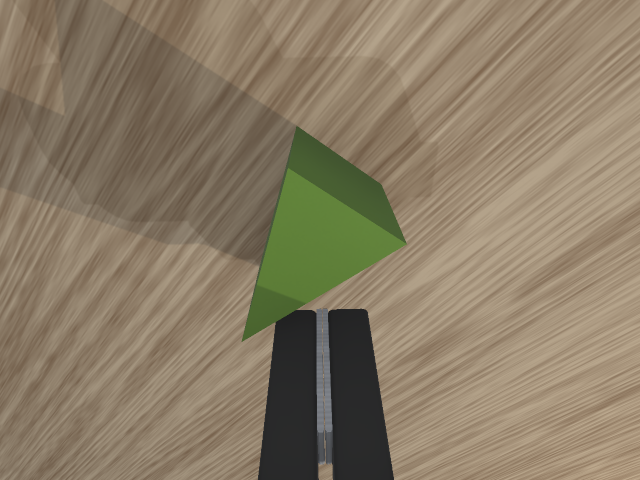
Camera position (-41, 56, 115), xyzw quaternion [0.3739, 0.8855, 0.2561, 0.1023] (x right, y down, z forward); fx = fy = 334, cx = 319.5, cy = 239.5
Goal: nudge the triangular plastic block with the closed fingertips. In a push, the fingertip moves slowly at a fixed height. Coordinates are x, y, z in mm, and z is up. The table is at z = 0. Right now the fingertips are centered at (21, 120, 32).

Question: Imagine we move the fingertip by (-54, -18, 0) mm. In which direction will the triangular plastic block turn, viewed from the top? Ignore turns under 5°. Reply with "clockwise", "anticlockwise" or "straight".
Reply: anticlockwise

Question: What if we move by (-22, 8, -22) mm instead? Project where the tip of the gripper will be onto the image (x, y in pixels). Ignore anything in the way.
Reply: (374, 266)
